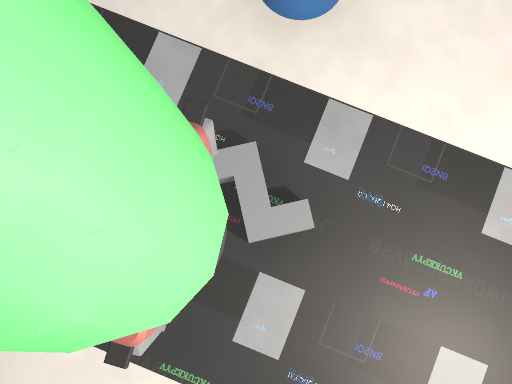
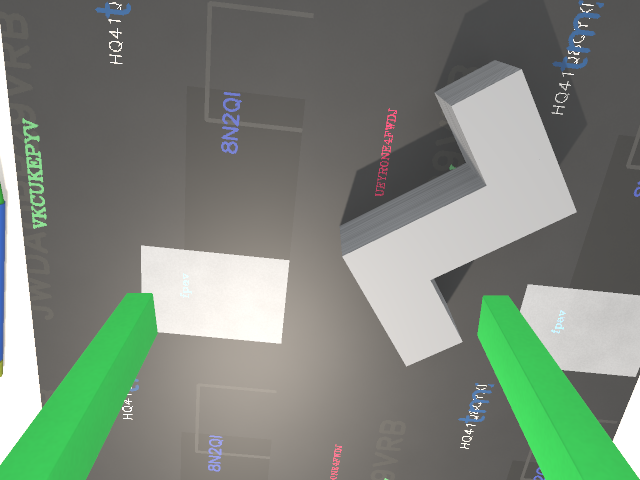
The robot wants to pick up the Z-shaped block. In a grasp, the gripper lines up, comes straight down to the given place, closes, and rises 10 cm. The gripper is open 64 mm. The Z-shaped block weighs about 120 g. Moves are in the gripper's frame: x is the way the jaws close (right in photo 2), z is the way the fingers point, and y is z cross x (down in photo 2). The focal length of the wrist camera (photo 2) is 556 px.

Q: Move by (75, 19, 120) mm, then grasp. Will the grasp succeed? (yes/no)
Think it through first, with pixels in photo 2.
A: Open fingertips: (423, 202) and (579, 204)
Their height above the table: 20 mm
Way in: a finger hits the Z-shaped block at (414, 223).
Answer: no

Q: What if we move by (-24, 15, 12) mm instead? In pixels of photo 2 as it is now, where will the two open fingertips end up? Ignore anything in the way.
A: (72, 342) and (353, 344)

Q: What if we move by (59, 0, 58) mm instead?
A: (411, 213) and (629, 214)
